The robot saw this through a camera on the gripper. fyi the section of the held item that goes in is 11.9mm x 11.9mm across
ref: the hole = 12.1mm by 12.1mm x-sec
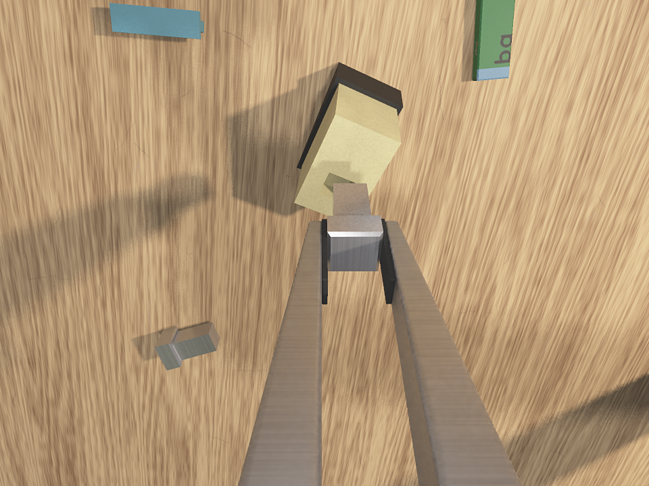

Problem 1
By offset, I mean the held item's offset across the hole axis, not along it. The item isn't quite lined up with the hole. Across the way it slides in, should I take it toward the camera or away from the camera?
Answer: away
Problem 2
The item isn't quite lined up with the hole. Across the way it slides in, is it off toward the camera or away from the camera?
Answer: toward
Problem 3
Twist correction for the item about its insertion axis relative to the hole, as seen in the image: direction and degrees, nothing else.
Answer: clockwise 23°
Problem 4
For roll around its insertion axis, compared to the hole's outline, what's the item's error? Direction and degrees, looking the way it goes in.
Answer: Counterclockwise 23°
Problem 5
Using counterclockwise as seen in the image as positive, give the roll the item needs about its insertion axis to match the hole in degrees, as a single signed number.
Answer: -23
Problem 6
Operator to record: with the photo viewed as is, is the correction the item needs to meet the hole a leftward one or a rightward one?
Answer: Leftward
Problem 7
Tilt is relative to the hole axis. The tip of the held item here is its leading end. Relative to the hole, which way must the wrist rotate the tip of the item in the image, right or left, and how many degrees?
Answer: Right, 4 degrees
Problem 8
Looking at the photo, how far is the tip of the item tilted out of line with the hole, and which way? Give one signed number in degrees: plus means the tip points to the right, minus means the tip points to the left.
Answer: -4°
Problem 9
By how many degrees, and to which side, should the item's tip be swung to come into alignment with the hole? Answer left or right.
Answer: 4 degrees, right
